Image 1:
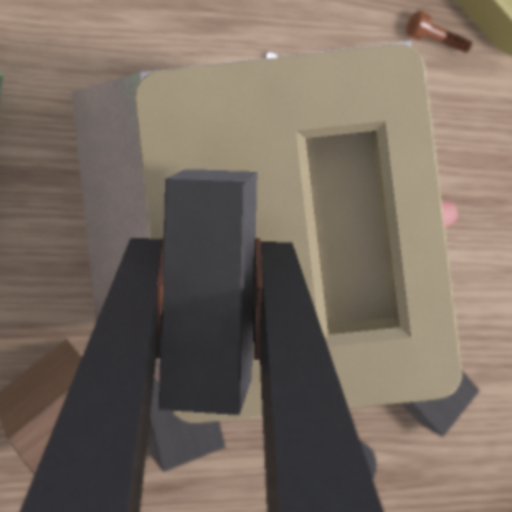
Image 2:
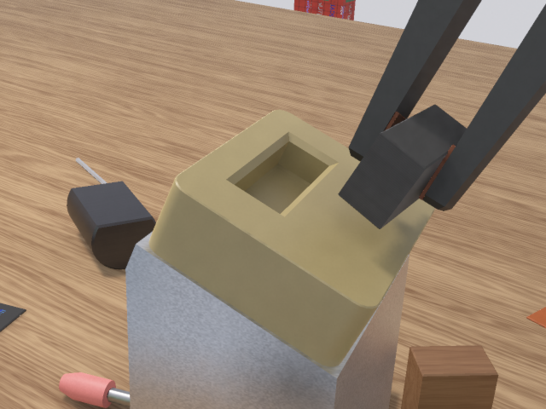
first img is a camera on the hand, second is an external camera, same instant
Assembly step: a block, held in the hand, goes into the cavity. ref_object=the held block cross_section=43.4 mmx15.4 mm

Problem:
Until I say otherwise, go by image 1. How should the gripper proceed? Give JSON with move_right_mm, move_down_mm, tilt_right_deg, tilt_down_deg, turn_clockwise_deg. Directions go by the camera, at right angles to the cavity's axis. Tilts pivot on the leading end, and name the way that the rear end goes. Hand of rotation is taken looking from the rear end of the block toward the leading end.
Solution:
{"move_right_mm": 29.3, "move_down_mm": -7.0, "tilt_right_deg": 5, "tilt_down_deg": 0, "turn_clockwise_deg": -8}
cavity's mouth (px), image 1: (353, 233)
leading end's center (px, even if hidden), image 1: (218, 272)
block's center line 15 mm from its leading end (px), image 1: (208, 287)
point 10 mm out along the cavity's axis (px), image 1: (357, 240)
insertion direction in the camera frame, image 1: [0.04, 0.03, 1.00]
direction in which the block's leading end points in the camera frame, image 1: [0.12, 0.03, 0.99]
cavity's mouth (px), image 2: (286, 170)
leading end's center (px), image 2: (387, 191)
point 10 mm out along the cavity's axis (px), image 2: (300, 144)
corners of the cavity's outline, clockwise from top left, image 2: (234, 180), (291, 136), (331, 161), (281, 210)
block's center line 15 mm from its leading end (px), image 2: (415, 154)
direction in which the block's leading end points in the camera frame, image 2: [-0.45, 0.72, 0.52]
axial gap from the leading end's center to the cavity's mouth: 10.1 mm
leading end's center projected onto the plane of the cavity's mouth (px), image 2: (372, 217)
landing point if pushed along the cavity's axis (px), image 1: (221, 264)
